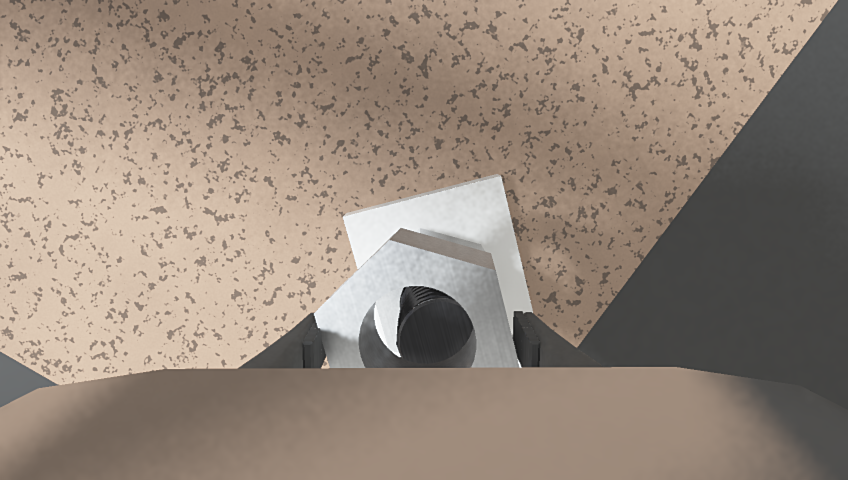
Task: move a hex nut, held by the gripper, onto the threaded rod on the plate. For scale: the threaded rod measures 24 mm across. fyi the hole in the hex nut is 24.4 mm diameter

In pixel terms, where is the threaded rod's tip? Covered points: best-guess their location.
[441, 342]

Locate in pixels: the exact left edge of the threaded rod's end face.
[399, 344]

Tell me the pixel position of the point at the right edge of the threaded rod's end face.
[482, 339]

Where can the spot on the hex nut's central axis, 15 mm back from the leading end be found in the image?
[419, 335]

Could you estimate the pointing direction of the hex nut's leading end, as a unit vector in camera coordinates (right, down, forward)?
[0.07, -0.14, 0.99]

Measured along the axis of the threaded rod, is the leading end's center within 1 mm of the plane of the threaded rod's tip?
no

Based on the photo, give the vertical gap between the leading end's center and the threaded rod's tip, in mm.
8.9 mm

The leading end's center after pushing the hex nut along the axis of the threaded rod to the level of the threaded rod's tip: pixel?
[424, 304]

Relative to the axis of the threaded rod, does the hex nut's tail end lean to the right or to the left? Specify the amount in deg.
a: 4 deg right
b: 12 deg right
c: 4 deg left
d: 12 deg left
c

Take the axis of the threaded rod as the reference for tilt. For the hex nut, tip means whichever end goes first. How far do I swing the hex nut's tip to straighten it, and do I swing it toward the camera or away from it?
2°, toward the camera

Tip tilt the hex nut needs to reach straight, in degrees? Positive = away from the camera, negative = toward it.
-2°

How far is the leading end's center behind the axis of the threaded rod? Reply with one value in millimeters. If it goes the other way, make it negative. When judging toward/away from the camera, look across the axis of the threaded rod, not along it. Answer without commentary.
-10.4

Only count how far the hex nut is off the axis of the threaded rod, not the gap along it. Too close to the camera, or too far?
Too close.

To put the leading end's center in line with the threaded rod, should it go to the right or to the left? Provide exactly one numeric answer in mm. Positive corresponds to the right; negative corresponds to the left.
3.9

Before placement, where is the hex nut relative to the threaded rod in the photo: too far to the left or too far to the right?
It's too far to the left.
